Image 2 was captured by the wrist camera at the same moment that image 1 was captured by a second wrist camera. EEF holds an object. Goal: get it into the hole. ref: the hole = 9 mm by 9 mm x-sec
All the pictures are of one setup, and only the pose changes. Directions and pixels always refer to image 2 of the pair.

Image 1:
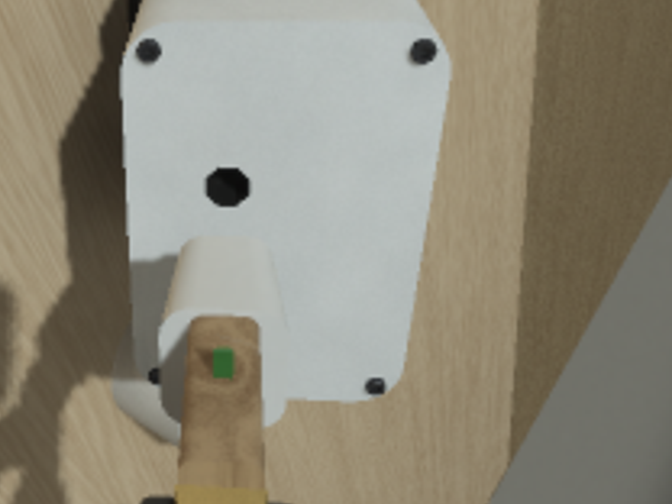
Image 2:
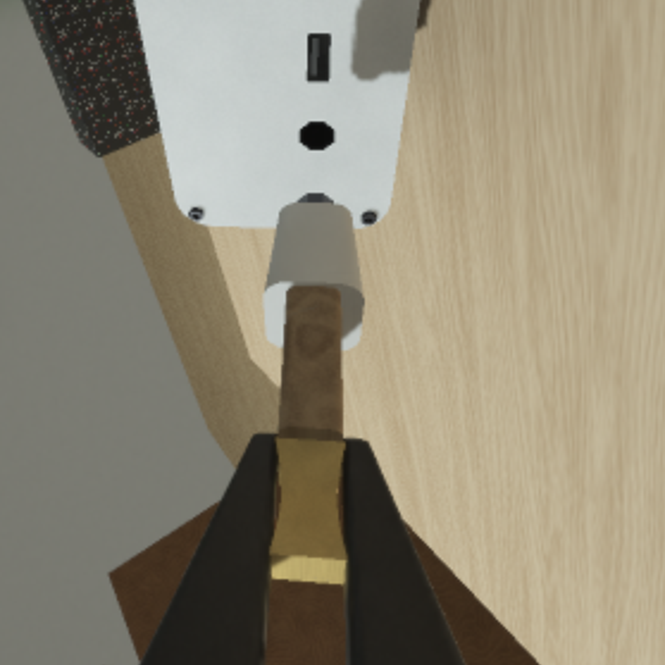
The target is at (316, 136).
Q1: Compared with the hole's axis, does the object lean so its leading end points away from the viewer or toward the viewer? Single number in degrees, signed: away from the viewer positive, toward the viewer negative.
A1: 0
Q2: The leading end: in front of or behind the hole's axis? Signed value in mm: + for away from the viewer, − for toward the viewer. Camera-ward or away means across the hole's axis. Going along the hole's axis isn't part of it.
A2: 0.0
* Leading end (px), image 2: (315, 205)

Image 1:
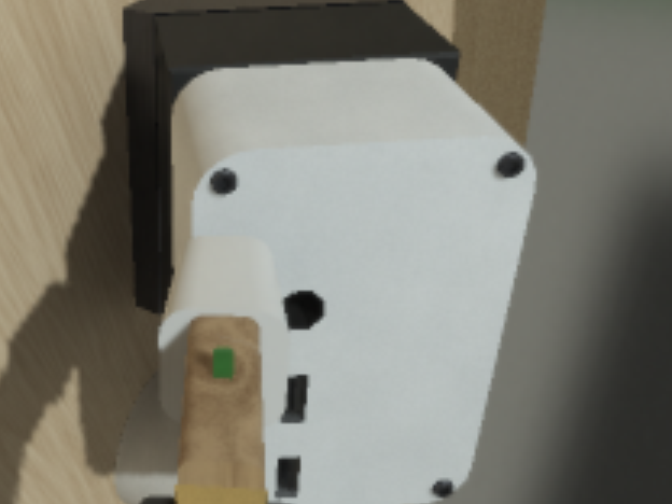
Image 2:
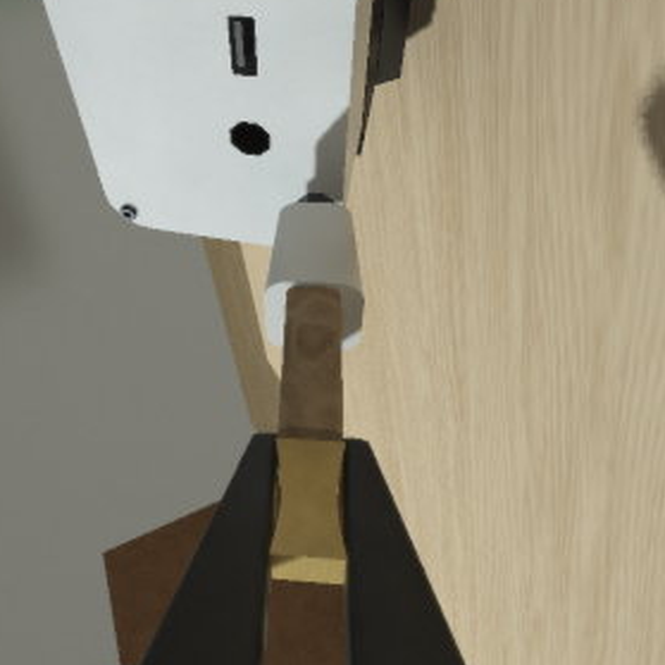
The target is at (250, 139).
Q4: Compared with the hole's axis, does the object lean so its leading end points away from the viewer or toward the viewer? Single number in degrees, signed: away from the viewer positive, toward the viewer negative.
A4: +2
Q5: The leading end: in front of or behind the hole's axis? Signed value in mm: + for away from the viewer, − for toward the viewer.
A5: +11.1
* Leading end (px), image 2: (315, 205)

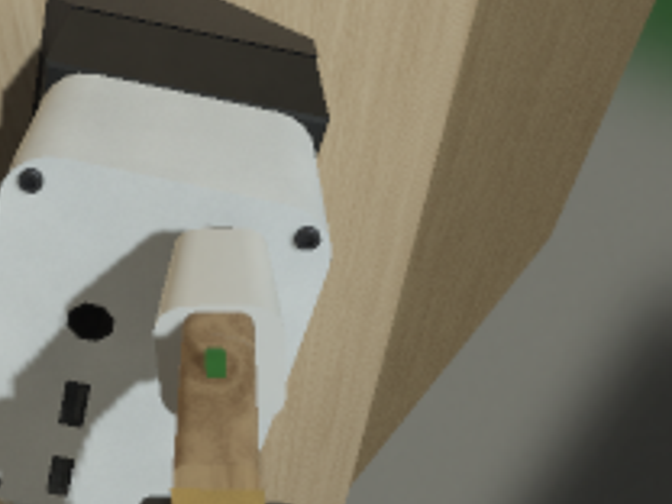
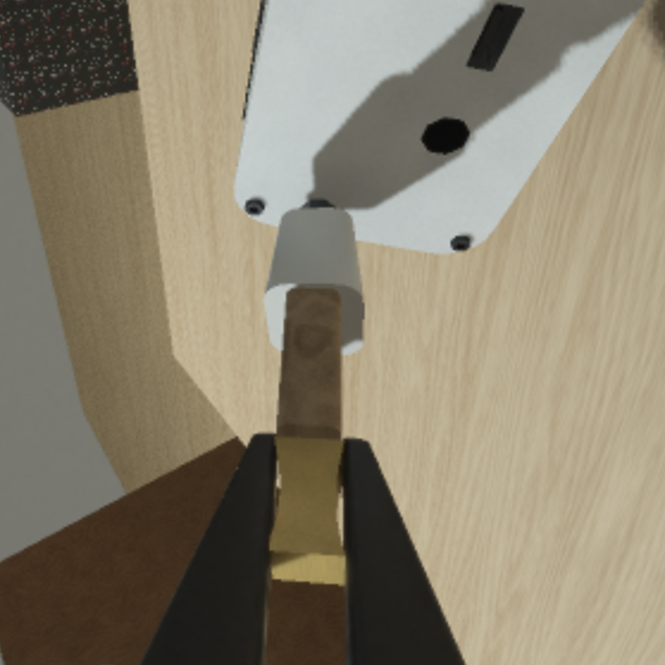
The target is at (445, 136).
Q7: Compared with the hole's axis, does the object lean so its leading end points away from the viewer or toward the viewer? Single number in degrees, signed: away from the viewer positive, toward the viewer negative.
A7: +2
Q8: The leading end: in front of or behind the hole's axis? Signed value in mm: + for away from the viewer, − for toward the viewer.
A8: +16.4
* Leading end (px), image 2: (318, 211)

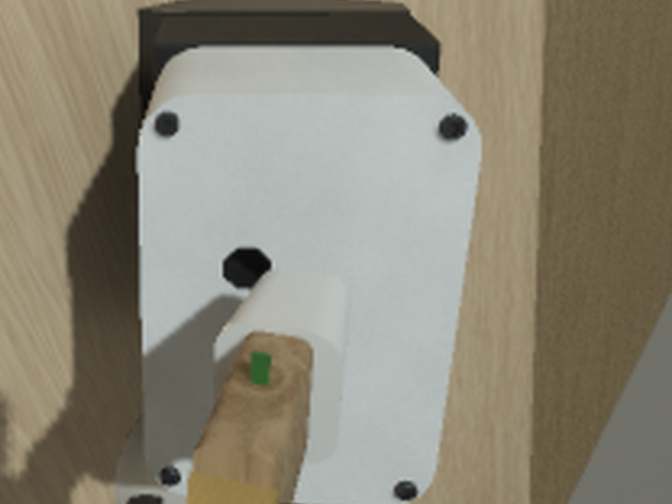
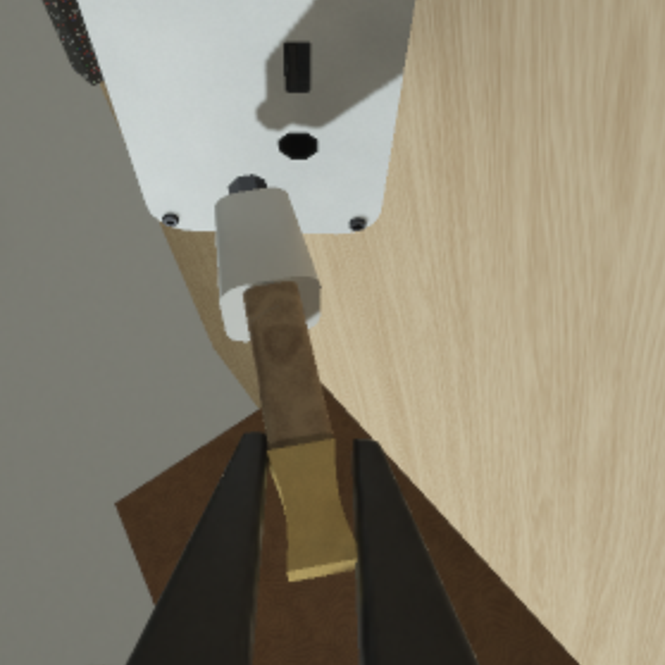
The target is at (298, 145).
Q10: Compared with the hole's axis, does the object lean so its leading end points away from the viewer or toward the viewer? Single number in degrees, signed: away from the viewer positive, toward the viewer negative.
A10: +1
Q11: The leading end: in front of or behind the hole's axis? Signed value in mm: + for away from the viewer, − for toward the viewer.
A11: +1.7
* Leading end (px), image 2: (246, 186)

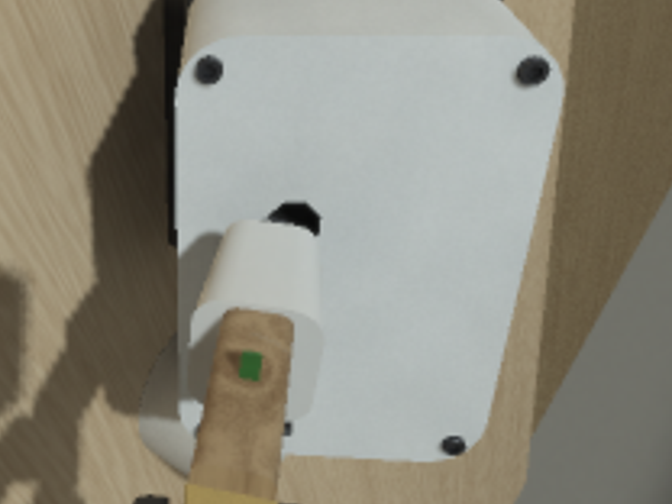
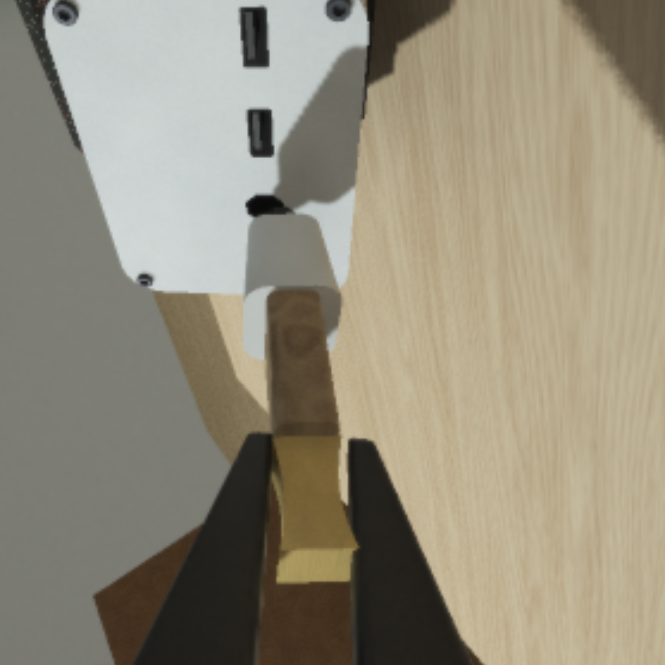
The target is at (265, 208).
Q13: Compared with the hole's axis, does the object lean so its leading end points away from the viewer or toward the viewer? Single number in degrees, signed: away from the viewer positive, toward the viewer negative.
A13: +5
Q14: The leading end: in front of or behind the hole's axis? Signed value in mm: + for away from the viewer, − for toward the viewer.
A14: -0.6
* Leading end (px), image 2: (280, 219)
